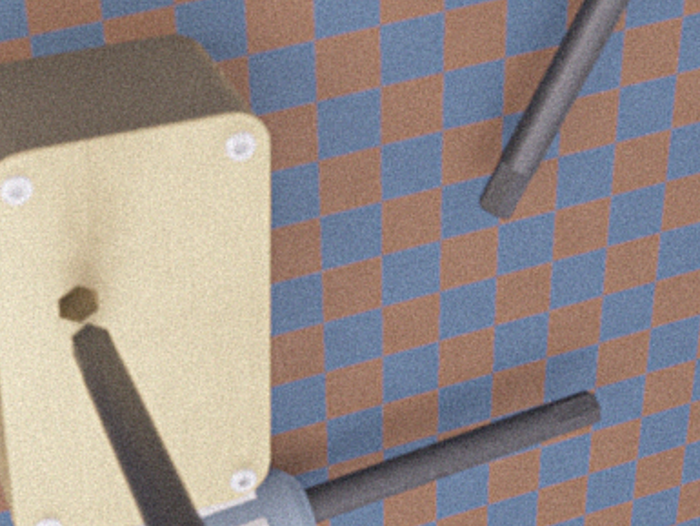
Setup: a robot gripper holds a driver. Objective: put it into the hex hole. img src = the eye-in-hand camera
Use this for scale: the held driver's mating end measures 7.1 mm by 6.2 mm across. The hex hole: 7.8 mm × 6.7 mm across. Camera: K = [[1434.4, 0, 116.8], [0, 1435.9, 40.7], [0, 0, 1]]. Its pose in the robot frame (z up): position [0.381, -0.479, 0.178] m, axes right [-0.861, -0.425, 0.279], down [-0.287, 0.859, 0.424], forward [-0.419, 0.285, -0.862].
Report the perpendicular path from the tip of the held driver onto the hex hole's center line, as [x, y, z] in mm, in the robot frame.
[2.8, -3.8, 0.0]
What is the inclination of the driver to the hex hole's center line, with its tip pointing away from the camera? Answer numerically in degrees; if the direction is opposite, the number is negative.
9
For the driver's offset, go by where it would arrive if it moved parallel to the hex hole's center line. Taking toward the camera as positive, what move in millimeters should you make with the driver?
4.7 mm
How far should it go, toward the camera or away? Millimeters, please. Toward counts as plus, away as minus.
+4.7 mm
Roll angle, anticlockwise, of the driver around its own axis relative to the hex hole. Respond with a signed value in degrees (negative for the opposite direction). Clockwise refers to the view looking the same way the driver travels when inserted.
0
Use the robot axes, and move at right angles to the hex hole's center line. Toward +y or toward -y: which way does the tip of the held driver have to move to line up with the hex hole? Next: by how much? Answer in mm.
-y, 3.8 mm
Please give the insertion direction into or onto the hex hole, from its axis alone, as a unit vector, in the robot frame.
[0.00, 0.00, -1.00]
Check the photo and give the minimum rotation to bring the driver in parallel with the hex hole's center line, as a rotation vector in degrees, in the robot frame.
[-7, -6, 0]
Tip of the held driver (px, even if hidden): [89, 340]
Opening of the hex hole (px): [78, 304]
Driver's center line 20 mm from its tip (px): [119, 406]
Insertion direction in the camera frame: [-0.28, -0.42, 0.86]
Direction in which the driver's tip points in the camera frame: [-0.24, -0.29, 0.93]
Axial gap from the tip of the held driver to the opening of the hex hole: 3.5 mm
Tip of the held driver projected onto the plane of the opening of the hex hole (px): [83, 327]
